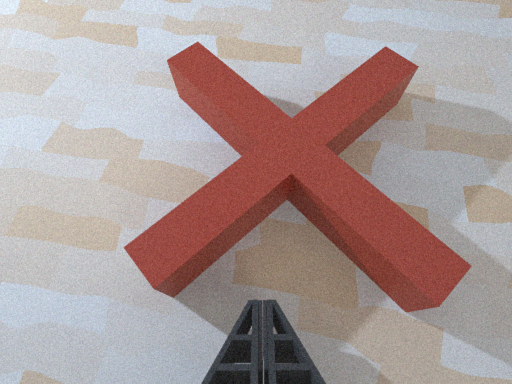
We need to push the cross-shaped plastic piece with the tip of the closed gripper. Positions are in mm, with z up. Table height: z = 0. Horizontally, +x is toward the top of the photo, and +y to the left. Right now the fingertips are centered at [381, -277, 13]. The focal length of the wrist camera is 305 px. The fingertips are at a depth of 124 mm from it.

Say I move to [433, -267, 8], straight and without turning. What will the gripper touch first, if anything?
The cross-shaped plastic piece

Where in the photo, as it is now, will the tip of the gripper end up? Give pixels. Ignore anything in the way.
[240, 198]

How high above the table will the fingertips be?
8 mm

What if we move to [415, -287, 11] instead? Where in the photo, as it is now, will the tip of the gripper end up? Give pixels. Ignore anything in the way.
[283, 230]

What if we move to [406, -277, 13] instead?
[261, 248]

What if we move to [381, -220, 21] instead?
[114, 308]
